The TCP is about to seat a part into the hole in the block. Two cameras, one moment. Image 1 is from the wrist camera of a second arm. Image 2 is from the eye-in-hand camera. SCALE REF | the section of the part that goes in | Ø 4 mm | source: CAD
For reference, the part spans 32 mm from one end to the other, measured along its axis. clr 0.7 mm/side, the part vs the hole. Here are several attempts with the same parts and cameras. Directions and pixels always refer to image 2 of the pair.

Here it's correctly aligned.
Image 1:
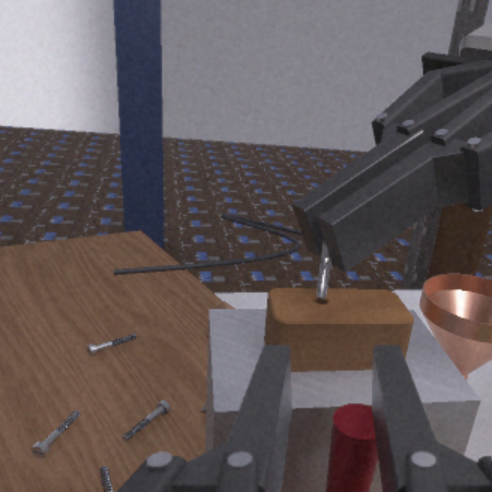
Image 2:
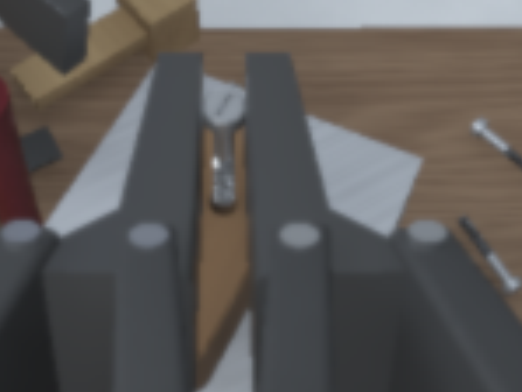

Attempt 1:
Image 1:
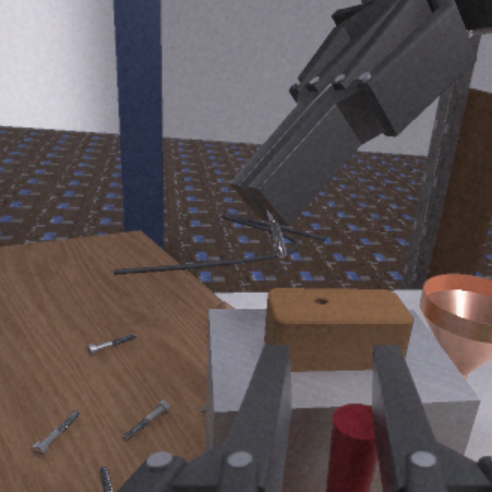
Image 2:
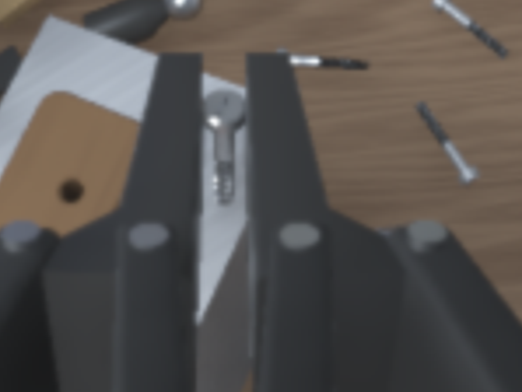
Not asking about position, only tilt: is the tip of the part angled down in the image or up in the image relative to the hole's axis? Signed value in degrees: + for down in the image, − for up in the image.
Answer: 15
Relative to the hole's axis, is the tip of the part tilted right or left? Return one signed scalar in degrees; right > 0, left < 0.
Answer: -10
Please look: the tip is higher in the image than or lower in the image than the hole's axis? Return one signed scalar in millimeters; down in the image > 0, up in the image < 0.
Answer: 4.0
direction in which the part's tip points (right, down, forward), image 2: [0.00, 0.69, 0.72]
